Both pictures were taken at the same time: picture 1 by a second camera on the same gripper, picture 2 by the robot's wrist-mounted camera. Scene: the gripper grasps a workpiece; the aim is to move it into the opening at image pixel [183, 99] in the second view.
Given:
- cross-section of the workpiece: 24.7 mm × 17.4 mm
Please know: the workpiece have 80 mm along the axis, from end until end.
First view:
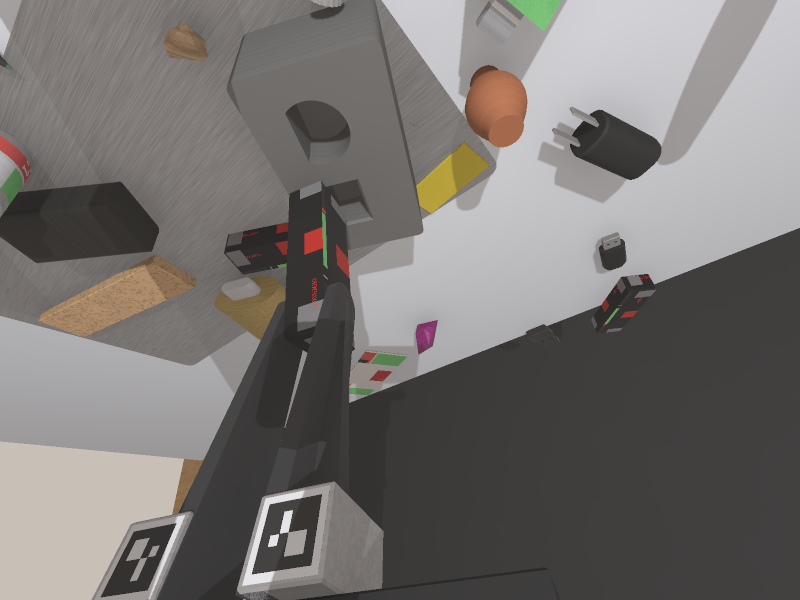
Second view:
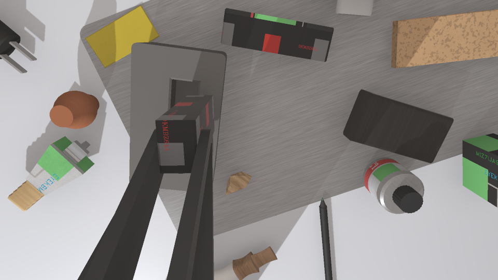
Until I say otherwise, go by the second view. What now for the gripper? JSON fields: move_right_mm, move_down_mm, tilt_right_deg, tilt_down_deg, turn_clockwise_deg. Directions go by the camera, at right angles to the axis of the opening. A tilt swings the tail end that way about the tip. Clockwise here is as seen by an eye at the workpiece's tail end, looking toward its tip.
{"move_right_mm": -11.8, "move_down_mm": -9.0, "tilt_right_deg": 2, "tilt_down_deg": 2, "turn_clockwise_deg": 8}
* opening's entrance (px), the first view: (347, 204)
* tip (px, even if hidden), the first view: (318, 203)
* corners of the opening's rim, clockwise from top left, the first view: (321, 190), (356, 181), (370, 218), (339, 225)
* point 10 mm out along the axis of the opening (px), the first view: (347, 218)
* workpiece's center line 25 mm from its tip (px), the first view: (319, 240)
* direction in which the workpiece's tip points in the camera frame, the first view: [-0.12, -0.84, 0.53]
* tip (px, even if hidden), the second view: (201, 112)
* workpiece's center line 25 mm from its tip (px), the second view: (195, 120)
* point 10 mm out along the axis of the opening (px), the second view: (181, 102)
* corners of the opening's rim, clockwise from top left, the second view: (171, 79), (198, 82), (195, 118), (169, 115)
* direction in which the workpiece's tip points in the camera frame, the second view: [-0.01, -0.28, 0.96]
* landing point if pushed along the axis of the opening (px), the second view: (201, 112)
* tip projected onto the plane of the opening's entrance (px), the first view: (318, 199)
